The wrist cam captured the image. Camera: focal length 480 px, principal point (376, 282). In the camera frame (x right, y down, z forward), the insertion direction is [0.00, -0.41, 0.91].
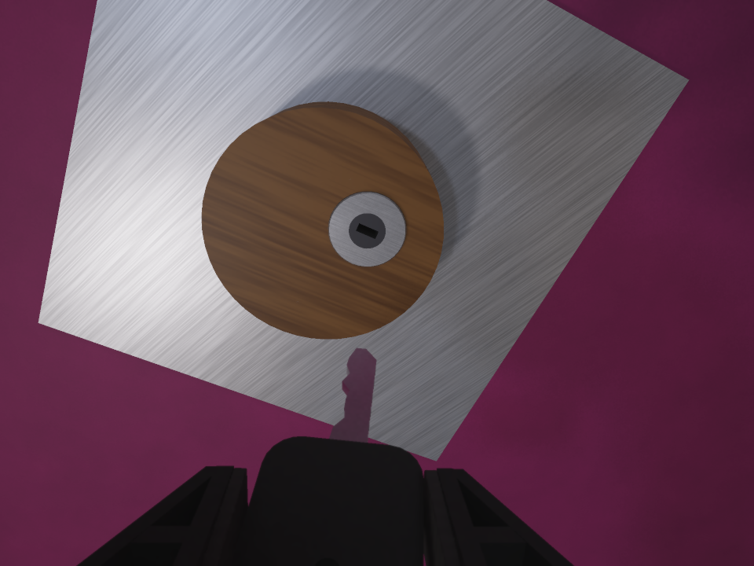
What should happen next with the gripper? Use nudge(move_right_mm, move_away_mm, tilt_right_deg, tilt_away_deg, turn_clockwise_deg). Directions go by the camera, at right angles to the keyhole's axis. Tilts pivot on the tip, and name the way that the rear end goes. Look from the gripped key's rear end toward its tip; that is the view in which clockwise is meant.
nudge(0.1, -3.4, 4, -12, 21)
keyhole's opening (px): (367, 231)
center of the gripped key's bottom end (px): (361, 352)
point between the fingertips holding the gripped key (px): (335, 496)
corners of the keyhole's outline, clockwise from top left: (359, 223), (378, 231), (375, 239), (355, 230)
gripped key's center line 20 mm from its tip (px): (349, 429)
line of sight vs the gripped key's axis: 44.9 degrees
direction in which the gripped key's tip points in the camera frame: [0.08, -0.59, 0.80]
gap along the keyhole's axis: 7.3 cm
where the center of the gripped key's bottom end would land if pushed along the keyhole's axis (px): (366, 240)
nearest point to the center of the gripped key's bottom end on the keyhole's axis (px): (362, 339)
